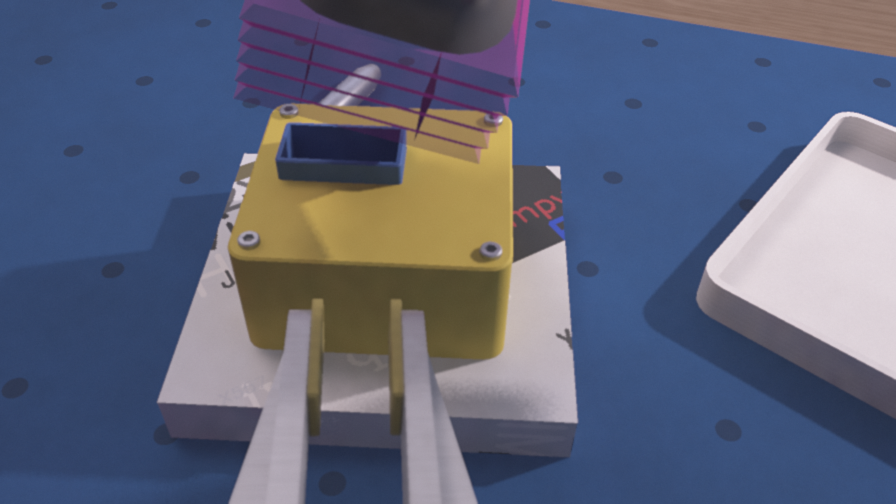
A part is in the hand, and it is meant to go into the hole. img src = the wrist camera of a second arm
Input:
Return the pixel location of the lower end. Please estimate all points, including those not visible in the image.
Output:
(359, 111)

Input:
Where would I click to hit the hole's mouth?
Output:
(341, 142)

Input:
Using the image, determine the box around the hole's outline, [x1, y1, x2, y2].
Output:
[280, 124, 401, 162]

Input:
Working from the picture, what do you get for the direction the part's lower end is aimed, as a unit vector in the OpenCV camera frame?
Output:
[-0.26, 0.42, 0.87]

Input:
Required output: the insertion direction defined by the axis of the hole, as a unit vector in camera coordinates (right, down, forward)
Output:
[-0.01, 0.71, 0.71]

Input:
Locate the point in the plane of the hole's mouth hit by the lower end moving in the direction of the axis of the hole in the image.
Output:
(361, 139)

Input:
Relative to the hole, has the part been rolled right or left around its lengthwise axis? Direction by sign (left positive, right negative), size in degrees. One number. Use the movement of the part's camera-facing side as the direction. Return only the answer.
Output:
2

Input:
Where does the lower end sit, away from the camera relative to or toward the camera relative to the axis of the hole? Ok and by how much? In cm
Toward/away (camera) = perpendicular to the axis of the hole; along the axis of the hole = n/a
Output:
away, 0.1 cm

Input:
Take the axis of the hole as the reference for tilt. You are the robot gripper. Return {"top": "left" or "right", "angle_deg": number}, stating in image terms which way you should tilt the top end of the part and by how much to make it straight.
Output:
{"top": "left", "angle_deg": 12}

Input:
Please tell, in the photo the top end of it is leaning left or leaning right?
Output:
right

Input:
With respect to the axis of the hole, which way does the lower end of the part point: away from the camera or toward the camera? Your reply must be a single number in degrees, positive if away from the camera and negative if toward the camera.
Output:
21

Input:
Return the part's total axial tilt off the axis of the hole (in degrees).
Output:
24 degrees
